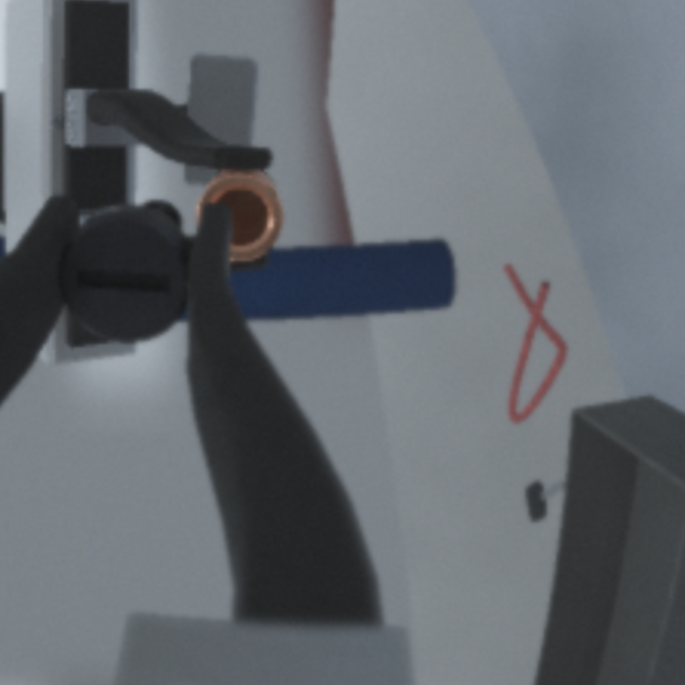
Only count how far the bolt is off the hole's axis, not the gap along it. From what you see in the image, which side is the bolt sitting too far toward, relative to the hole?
The left
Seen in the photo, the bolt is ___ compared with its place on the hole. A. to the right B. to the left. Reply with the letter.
B
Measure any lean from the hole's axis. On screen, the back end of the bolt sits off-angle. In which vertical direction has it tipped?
Down
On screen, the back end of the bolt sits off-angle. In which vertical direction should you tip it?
Up
